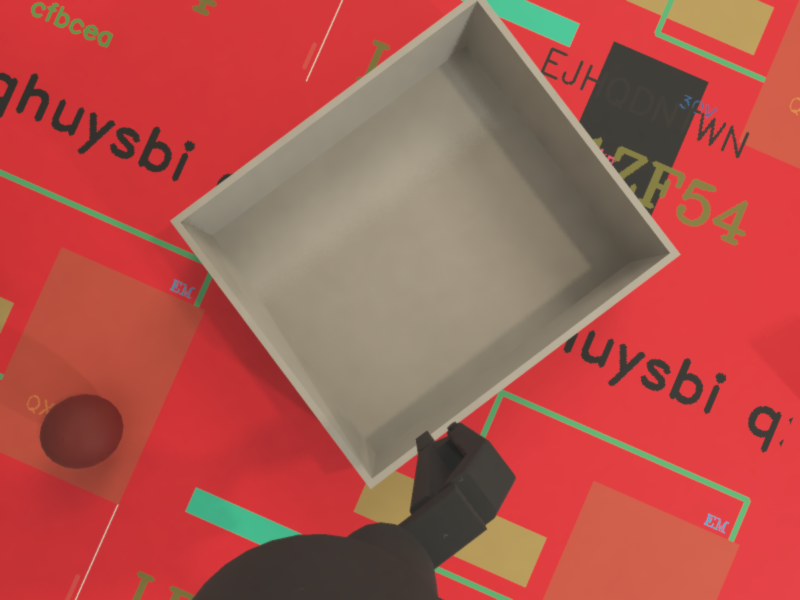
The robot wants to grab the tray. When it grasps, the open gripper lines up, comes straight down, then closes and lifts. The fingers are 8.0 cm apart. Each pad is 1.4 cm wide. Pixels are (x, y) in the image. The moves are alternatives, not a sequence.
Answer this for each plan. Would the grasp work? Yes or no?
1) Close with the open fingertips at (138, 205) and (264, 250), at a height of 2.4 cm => Yes
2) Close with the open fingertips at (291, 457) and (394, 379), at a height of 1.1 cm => Yes
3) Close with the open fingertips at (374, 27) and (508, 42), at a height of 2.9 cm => No
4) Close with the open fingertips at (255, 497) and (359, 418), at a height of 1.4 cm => Yes
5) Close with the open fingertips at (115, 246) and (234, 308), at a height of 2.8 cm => No
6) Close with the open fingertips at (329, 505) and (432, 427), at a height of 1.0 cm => No
